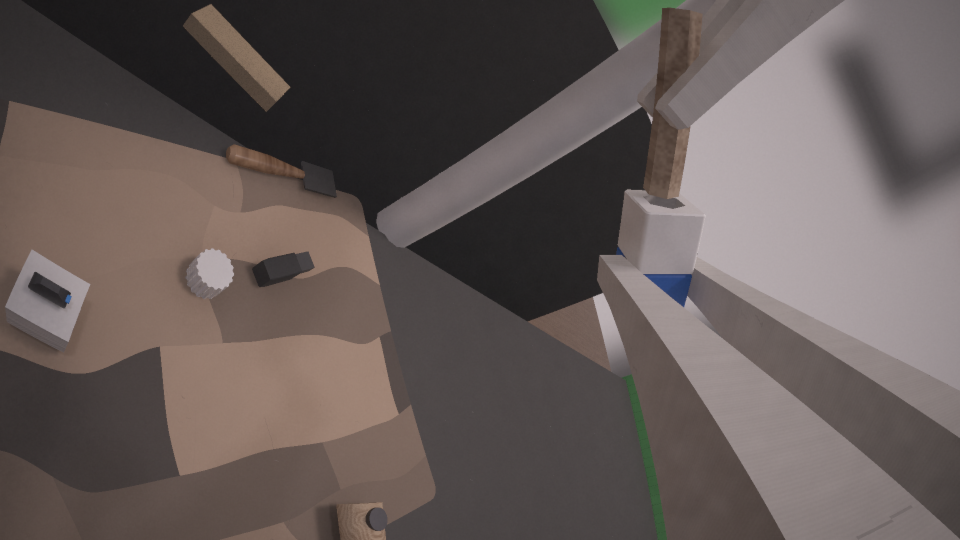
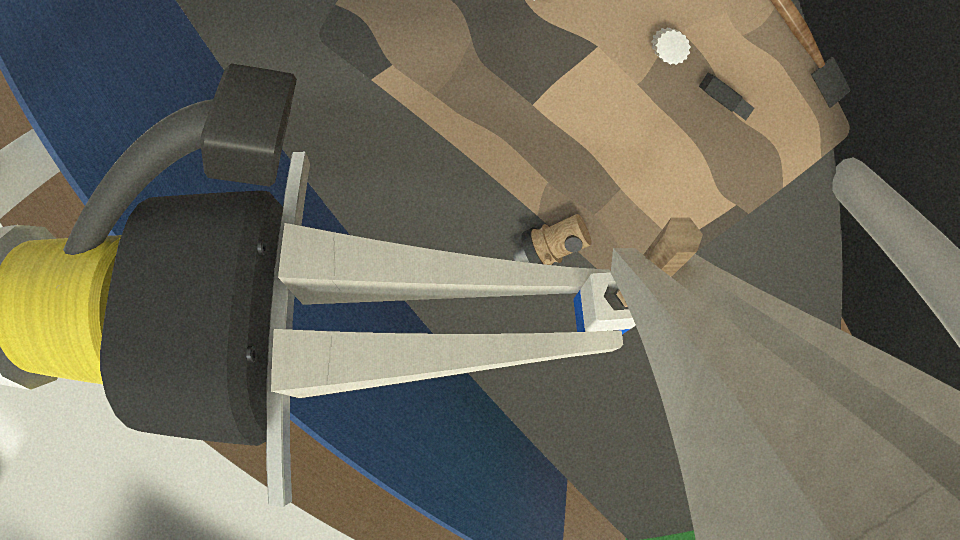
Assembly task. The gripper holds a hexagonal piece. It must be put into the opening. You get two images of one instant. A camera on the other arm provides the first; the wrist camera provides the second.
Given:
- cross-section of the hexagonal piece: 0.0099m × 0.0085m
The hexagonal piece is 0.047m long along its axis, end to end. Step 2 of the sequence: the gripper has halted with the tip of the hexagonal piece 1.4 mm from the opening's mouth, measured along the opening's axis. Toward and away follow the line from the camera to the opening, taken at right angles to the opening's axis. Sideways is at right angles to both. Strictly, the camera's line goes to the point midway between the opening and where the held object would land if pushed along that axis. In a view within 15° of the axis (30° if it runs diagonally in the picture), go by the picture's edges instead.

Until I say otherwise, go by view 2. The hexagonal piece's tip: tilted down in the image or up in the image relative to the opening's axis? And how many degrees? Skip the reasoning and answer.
0 degrees
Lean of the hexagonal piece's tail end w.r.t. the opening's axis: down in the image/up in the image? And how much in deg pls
0 degrees
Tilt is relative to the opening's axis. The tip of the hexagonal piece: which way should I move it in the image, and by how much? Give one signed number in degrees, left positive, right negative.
3°
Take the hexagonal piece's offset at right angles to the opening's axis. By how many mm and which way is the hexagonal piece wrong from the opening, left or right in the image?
3.3 mm right
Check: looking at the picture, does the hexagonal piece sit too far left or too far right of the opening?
Too far right
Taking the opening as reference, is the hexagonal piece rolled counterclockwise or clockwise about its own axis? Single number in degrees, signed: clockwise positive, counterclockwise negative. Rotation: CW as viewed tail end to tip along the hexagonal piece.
3
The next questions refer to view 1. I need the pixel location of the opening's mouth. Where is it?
[664, 201]
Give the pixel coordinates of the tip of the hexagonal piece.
[660, 192]
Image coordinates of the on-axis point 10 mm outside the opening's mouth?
[669, 163]
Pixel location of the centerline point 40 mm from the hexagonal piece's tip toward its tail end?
[680, 37]
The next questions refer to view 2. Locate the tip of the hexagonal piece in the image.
[630, 293]
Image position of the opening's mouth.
[620, 295]
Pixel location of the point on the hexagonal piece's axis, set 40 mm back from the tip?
[673, 246]
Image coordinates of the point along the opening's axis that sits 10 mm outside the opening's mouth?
[629, 285]
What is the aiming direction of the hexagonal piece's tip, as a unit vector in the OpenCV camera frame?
[0.06, 0.33, 0.94]
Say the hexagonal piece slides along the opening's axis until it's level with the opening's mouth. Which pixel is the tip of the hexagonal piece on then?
[629, 295]
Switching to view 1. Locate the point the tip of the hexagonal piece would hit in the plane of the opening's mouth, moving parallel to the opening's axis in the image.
[660, 197]
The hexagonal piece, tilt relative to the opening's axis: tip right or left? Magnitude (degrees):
left, 1 degree
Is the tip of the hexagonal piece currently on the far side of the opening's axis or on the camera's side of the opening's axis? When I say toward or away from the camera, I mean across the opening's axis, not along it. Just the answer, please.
far side
